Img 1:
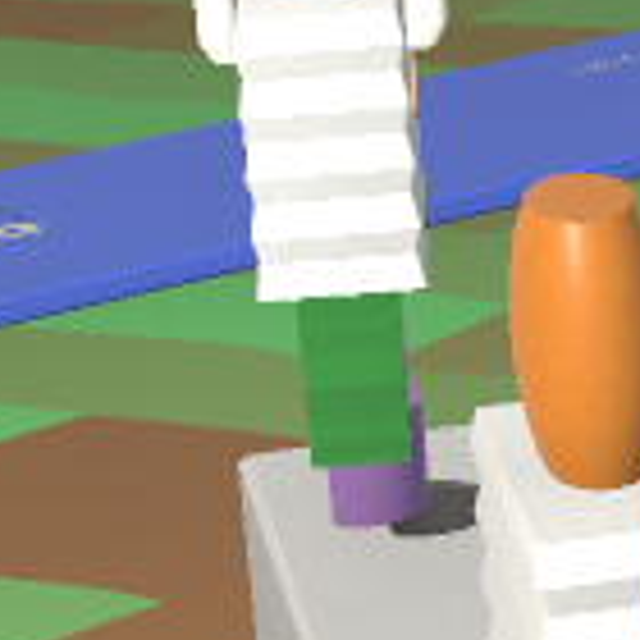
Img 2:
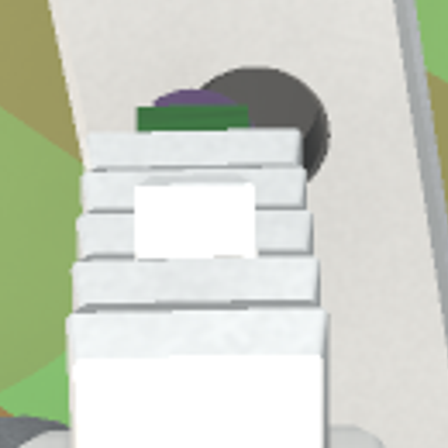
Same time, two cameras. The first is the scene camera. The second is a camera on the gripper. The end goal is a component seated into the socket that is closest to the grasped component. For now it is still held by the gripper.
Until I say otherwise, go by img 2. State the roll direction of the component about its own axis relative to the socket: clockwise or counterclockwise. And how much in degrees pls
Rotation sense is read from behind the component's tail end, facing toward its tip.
9 deg clockwise
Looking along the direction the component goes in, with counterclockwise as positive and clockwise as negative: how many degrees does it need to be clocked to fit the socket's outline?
9°
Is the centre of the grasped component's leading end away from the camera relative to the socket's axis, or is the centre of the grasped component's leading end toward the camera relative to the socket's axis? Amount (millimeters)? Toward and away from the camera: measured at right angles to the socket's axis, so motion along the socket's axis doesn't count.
0.1 mm away
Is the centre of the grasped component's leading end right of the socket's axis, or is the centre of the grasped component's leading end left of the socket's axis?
Left
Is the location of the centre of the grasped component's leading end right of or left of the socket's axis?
Left
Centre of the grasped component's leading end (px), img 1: [368, 503]
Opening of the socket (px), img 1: [427, 508]
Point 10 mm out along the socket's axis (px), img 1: [417, 391]
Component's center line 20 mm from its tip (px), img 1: [346, 269]
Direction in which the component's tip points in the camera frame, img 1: [0.10, 0.92, 0.38]
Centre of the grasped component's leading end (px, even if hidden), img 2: [193, 146]
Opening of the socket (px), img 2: [254, 135]
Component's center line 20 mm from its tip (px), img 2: [196, 292]
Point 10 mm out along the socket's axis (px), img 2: [261, 201]
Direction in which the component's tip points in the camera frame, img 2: [-0.01, -0.27, 0.96]
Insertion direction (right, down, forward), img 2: [-0.01, -0.27, 0.96]
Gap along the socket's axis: 0.9 mm
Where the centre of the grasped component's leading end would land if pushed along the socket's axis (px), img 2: [192, 141]
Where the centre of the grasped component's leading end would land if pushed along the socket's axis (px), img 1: [369, 514]
